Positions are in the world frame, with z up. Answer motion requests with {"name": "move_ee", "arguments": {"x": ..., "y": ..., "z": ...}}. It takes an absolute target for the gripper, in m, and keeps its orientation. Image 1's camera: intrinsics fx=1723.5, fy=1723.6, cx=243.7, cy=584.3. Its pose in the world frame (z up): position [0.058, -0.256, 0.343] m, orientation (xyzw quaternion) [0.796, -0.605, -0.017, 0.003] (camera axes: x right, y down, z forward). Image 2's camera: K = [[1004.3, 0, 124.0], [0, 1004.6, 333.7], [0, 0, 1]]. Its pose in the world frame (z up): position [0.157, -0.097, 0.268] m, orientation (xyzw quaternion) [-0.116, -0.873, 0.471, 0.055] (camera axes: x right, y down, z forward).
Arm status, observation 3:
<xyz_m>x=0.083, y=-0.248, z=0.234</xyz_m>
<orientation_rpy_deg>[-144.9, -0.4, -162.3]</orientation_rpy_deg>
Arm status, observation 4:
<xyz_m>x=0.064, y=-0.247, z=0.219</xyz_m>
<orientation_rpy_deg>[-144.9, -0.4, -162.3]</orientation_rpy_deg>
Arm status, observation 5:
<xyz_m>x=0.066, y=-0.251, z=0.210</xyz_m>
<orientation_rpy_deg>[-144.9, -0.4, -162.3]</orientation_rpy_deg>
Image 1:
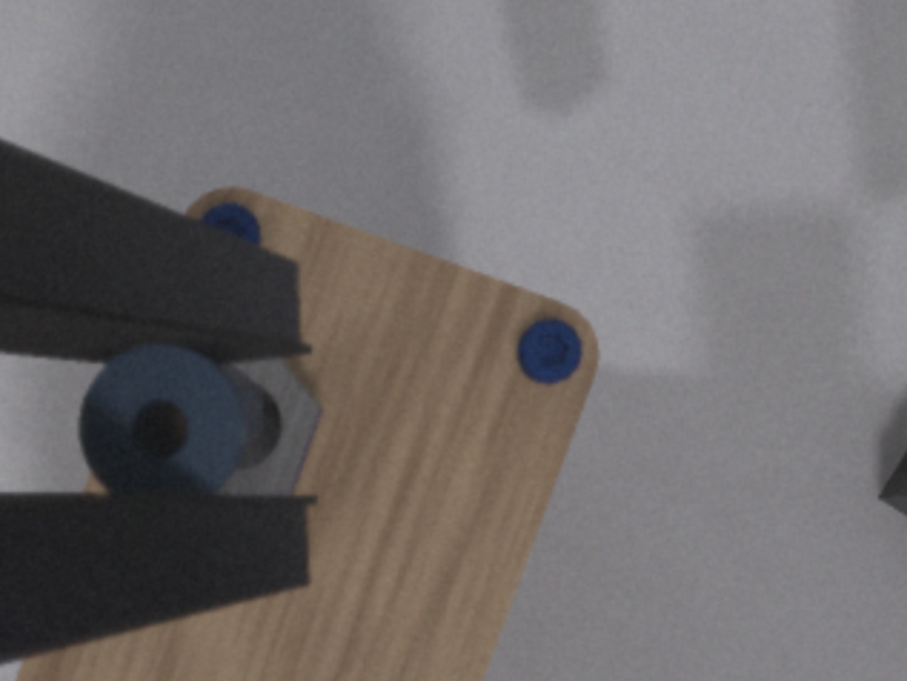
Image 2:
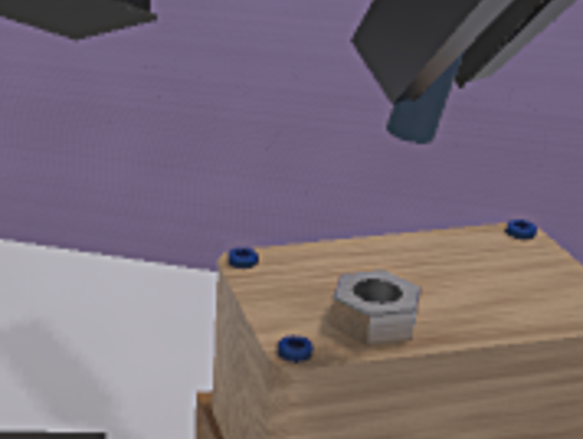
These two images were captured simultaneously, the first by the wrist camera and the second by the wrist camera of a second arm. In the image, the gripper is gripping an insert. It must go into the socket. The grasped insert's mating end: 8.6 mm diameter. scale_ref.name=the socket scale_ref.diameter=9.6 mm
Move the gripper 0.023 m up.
{"name": "move_ee", "arguments": {"x": 0.066, "y": -0.251, "z": 0.233}}
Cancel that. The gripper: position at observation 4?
x=0.064, y=-0.247, z=0.219
